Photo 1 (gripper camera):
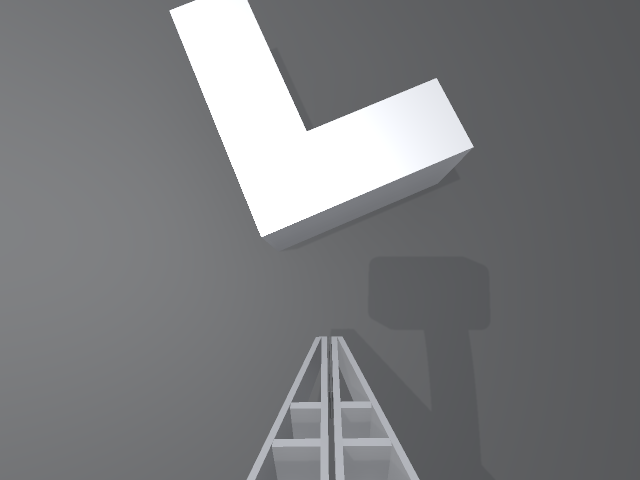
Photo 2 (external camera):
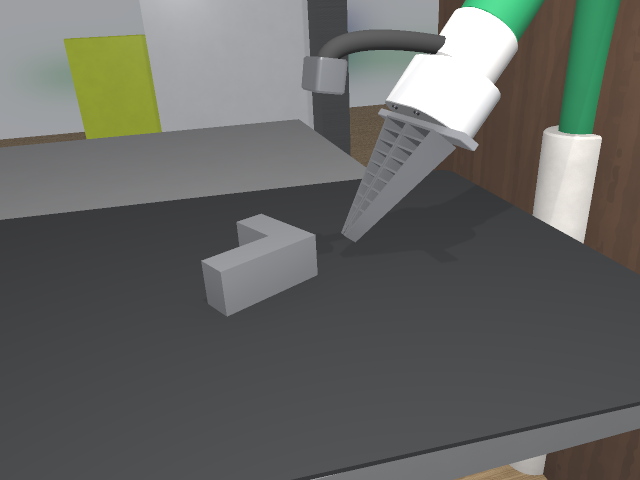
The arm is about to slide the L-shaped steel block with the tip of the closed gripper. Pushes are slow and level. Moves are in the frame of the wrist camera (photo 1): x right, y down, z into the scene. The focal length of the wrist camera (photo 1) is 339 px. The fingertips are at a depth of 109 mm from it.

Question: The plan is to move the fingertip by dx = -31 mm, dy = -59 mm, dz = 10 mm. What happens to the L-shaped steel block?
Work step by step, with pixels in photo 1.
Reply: The push goes from (329, 349) to (241, 171).
In photo 1, it goes mostly up.
The center of mass is at (301, 139).
The push's line passes left of the center of mass.
Pushing up, left of the center of mass, turns it clockwise.
Answer: It slides, and turns clockwise by about 30° (seen from above).
